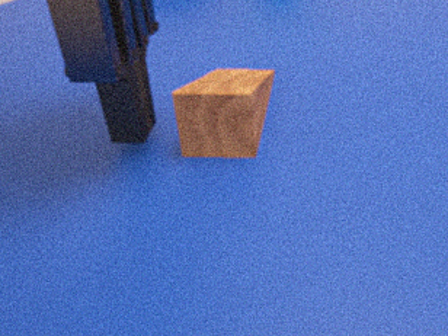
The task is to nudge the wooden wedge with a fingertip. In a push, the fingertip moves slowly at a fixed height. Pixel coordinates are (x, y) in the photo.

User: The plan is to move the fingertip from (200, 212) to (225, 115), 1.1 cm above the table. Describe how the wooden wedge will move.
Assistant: It slides along with almost no turn.
